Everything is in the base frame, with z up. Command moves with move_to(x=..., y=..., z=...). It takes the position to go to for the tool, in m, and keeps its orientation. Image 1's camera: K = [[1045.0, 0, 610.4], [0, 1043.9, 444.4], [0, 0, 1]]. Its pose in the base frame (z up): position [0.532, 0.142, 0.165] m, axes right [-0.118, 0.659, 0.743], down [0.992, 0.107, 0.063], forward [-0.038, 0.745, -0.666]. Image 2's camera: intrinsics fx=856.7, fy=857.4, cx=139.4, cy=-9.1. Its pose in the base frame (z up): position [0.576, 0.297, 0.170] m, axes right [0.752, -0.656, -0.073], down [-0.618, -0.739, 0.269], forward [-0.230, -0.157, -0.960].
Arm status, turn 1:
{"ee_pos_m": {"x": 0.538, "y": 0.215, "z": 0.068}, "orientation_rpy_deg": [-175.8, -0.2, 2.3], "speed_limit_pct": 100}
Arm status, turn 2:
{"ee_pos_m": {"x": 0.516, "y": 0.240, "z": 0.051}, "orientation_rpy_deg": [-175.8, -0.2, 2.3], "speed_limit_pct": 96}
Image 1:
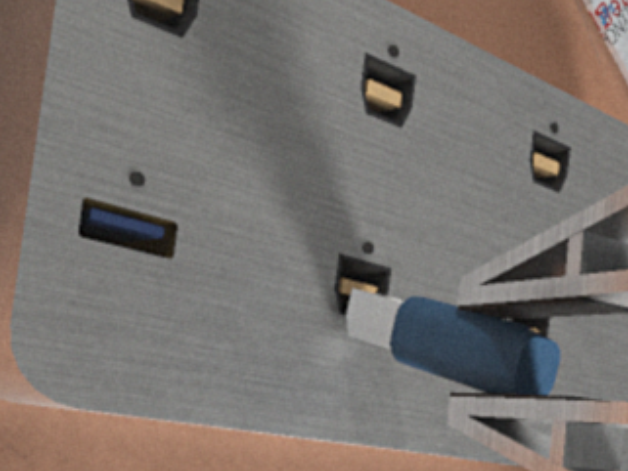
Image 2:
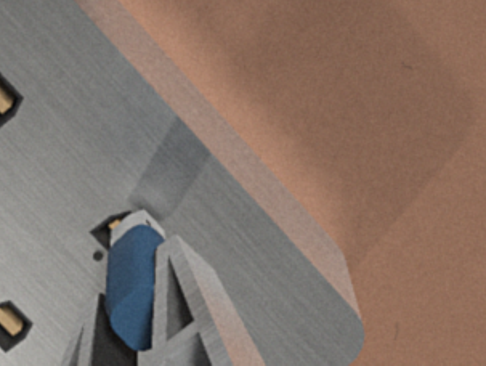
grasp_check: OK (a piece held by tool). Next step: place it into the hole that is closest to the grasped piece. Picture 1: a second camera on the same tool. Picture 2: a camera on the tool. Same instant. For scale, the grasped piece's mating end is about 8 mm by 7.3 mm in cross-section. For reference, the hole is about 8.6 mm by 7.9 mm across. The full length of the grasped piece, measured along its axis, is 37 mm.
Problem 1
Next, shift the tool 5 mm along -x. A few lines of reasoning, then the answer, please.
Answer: Now at {"x": 0.516, "y": 0.240, "z": 0.051}
Move by {"x": -0.005, "y": 0.000, "z": 0.000}
x: 0.516 - 0.005 = 0.511
y: 0.240 + 0.000 = 0.240
z: 0.051 + 0.000 = 0.051
=> move_to(x=0.511, y=0.240, z=0.051)
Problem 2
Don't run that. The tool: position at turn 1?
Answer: {"x": 0.538, "y": 0.215, "z": 0.068}
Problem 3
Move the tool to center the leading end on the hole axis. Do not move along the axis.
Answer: move_to(x=0.512, y=0.240, z=0.051)
